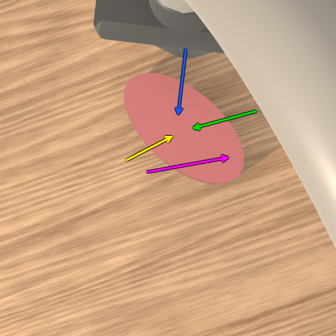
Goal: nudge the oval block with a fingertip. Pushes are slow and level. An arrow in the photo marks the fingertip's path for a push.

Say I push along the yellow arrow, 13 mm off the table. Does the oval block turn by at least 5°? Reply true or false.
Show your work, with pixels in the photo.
The push goes from [126, 160] to [171, 136].
In the photo, it goes mostly right.
The center of mass is at [183, 130].
The push's line passes through the center of mass.
Pushing right, through the center of mass, slides it with almost no turn.
Answer: false
